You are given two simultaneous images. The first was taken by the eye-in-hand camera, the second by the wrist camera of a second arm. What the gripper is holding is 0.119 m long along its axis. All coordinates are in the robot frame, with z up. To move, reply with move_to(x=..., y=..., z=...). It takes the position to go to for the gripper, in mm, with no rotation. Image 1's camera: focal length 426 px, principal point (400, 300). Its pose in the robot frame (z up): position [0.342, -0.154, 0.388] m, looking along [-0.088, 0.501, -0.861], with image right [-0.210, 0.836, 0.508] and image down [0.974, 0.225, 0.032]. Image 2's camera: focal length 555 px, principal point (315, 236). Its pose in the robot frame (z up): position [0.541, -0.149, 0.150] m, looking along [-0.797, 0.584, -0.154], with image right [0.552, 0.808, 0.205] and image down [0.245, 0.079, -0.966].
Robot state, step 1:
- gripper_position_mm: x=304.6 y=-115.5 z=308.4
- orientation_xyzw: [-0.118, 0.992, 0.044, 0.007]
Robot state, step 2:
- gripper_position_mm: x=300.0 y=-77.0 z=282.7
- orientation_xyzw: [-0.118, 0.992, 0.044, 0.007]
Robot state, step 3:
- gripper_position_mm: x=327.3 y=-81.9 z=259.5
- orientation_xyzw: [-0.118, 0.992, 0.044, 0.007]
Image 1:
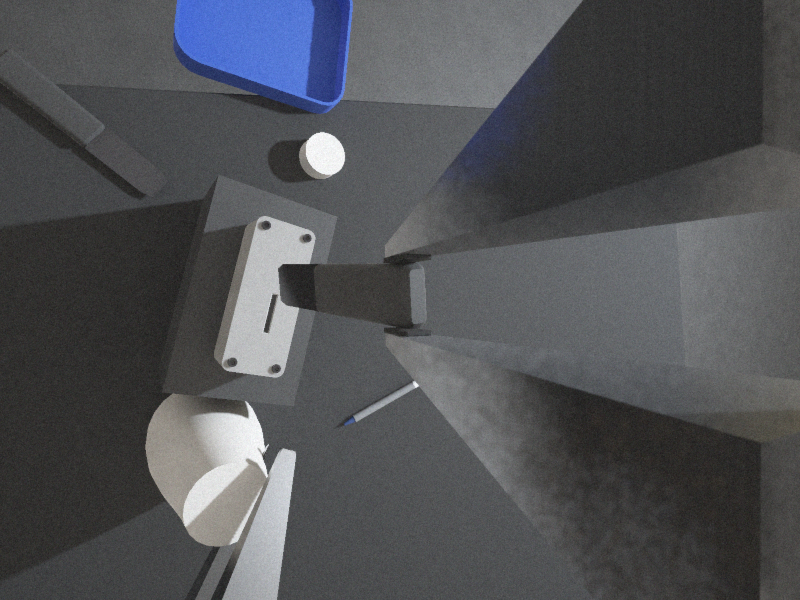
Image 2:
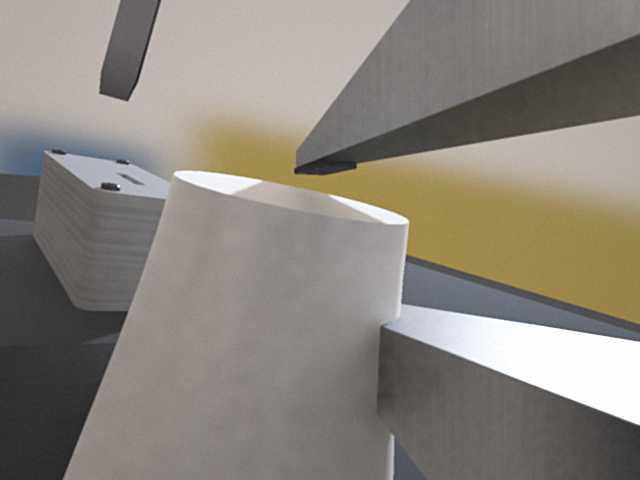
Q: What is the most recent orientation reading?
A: [-0.118, 0.992, 0.044, 0.007]
